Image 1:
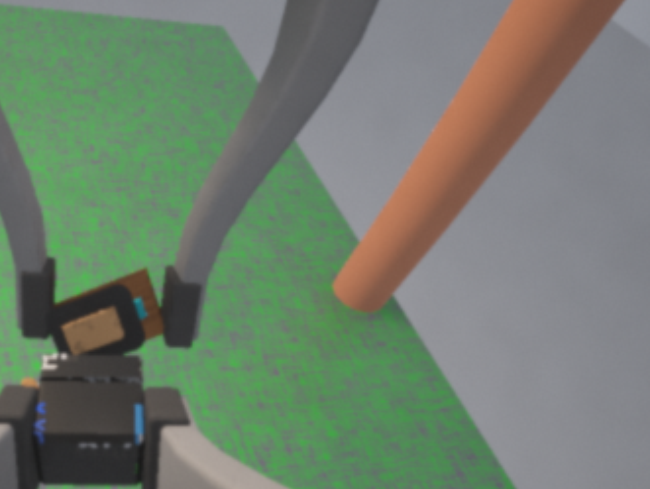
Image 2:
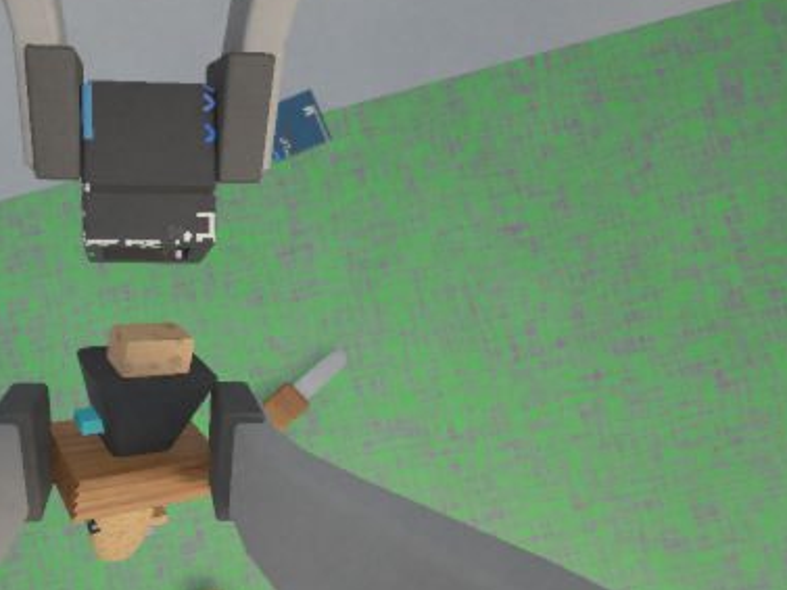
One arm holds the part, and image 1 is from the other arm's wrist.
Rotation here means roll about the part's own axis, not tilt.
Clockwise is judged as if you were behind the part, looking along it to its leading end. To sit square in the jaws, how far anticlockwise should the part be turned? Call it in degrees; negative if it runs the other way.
+25
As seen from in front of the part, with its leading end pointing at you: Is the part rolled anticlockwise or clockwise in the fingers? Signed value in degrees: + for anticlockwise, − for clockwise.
+25
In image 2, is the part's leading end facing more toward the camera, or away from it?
Toward
